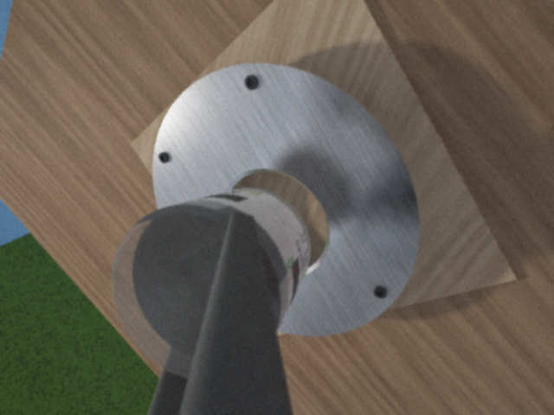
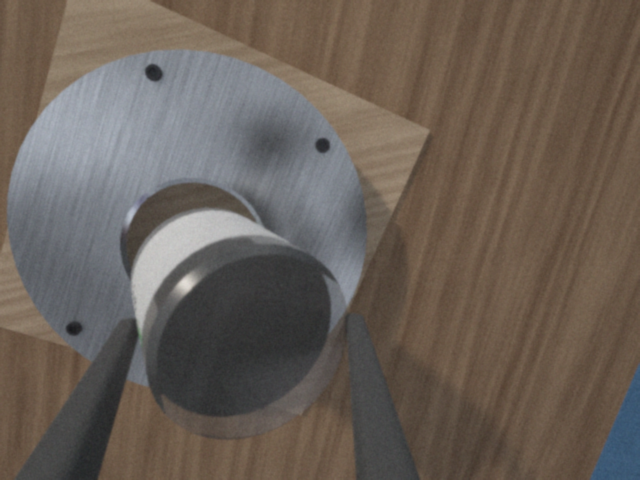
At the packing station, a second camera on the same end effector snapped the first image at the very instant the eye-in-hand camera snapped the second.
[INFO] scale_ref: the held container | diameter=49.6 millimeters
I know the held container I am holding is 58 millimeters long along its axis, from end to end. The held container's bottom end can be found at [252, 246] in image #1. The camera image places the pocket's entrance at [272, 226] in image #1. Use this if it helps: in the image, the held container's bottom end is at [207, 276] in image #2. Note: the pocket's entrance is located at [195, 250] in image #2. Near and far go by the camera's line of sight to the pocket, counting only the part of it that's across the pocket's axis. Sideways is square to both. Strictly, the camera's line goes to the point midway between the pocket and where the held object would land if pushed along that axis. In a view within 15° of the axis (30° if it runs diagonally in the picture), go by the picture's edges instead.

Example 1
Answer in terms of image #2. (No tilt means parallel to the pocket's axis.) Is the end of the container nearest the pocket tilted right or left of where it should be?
left
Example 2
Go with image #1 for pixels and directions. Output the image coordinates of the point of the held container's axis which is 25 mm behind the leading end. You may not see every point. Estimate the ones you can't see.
[231, 263]
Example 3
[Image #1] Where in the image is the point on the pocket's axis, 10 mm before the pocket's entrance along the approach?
[262, 235]
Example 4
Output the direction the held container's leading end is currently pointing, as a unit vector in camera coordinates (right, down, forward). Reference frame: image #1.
[0.24, -0.15, 0.96]
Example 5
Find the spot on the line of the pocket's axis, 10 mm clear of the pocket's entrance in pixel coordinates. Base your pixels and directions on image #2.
[190, 256]
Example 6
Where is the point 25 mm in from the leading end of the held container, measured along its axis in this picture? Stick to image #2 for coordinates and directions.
[225, 300]
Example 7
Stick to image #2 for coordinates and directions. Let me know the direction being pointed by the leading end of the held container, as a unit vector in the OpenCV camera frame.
[-0.45, -0.23, 0.86]
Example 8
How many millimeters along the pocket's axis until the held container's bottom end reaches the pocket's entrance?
30.8 mm
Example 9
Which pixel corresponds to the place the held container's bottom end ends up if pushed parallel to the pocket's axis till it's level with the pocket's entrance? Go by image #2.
[218, 253]
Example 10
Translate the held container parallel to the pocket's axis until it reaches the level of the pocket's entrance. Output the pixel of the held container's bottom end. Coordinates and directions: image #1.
[283, 216]
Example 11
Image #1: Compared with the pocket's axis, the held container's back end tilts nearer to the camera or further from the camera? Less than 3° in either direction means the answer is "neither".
nearer
